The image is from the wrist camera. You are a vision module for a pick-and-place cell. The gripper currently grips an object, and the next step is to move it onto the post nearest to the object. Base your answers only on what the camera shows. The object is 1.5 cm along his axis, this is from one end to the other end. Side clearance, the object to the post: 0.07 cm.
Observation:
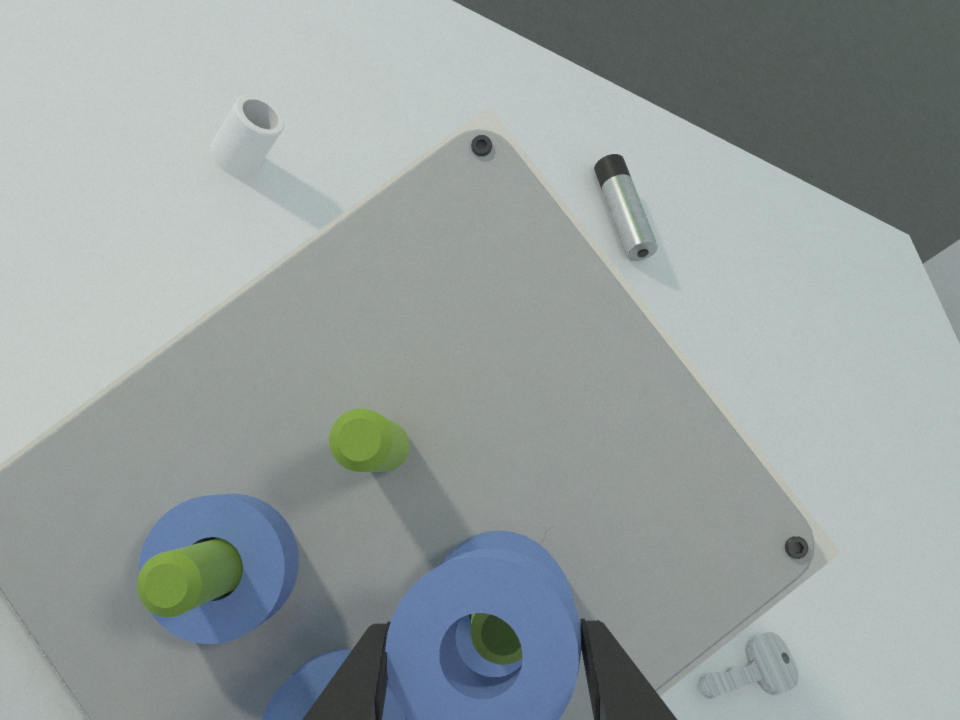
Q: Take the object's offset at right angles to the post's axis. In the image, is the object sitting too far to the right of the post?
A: No
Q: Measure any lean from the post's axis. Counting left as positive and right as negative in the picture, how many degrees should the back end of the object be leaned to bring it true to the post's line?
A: -7.5°
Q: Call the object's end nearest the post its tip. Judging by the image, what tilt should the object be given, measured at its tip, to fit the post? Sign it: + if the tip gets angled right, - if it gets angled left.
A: -7.5°
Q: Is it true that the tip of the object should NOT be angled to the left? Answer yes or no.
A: no
